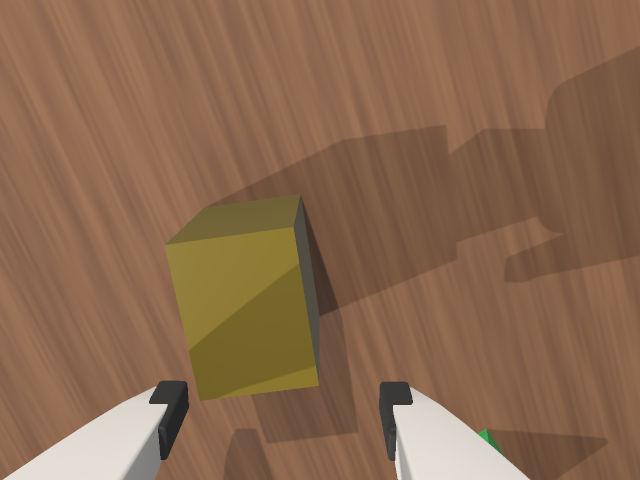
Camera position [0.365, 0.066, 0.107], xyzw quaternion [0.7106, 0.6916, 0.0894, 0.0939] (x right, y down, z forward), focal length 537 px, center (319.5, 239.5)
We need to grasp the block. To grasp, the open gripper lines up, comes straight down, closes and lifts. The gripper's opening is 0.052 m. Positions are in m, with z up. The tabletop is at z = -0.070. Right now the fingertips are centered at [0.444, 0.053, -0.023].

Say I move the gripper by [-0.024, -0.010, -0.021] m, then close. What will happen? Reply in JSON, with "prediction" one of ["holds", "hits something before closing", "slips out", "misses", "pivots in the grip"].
{"prediction": "holds"}

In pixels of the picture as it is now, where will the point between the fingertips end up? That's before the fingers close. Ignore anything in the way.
[250, 288]

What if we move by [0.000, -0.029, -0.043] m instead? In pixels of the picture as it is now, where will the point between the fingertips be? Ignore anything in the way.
[209, 331]
